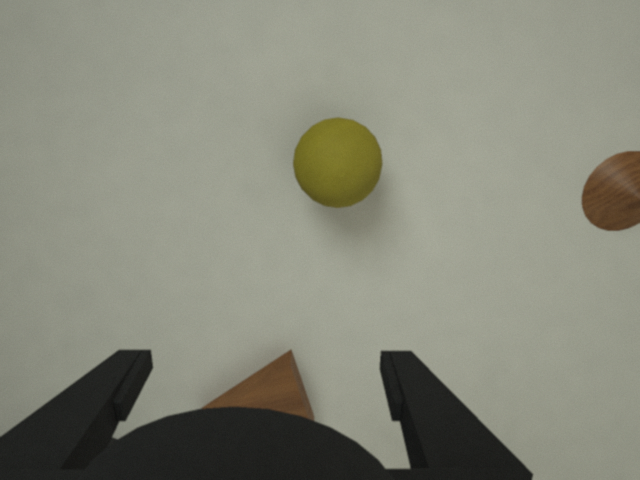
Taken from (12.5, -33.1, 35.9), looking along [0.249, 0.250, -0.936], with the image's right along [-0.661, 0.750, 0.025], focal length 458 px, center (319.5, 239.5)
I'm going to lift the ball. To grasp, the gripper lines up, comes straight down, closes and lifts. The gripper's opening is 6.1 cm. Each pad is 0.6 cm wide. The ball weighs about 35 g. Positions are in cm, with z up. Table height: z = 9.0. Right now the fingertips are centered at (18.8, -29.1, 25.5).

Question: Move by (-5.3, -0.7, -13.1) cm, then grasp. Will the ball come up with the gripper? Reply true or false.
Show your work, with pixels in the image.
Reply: Open fingertips: (283, 126) and (404, 129)
Their height above the table: 3.4 cm
Way in: clear.
The fingers overlap it by 0.7 cm from their tips.
They meet a corner or a slope.
That's too steep for friction to hold.
Answer: false

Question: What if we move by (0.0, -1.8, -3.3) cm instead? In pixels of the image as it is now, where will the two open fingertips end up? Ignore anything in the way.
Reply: (139, 268) and (326, 270)

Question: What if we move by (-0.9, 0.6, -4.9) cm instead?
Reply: (222, 271) and (388, 273)

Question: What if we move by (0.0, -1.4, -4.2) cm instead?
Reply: (157, 265) and (333, 266)

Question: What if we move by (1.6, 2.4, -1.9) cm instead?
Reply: (203, 394) and (387, 395)
